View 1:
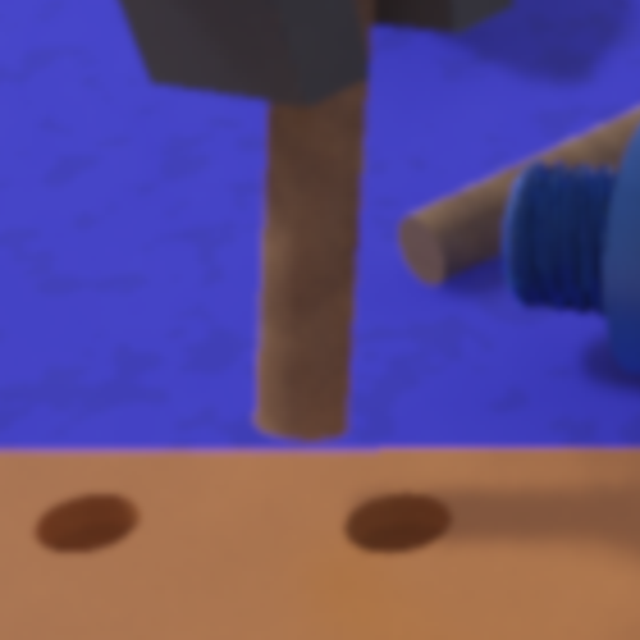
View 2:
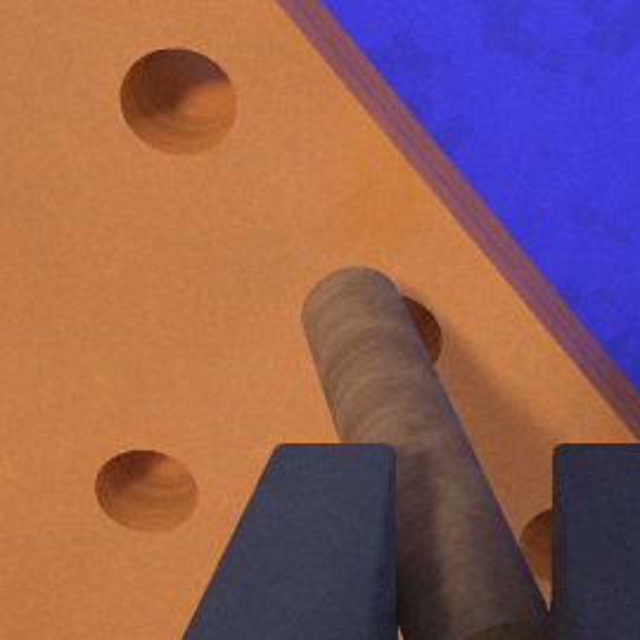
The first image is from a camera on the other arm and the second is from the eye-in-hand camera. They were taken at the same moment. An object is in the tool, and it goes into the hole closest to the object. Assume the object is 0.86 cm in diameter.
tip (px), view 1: (301, 426)
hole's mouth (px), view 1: (397, 522)
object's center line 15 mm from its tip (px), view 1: (309, 261)
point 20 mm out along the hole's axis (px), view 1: (367, 327)
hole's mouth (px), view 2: (388, 340)
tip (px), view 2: (351, 311)
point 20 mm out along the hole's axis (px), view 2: (372, 487)
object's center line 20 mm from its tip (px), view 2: (409, 458)
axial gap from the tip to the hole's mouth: 8.4 mm
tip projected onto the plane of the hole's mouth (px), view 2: (359, 260)
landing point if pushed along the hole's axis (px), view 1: (316, 504)
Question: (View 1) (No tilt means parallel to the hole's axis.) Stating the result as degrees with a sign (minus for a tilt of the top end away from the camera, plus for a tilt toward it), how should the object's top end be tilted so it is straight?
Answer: +11.4°
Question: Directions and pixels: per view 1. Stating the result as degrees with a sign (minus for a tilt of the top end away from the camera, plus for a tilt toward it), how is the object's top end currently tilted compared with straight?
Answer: -11.4°
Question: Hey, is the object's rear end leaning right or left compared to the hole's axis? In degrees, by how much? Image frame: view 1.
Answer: 12.9° right
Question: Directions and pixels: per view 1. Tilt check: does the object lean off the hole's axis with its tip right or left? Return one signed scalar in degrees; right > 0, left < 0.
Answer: -12.9
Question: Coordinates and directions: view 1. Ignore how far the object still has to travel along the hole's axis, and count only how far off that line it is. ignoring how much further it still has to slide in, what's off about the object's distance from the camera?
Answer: it's too far
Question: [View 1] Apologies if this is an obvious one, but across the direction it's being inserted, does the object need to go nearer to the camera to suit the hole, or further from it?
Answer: nearer
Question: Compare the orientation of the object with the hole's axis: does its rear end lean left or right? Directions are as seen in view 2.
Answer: right
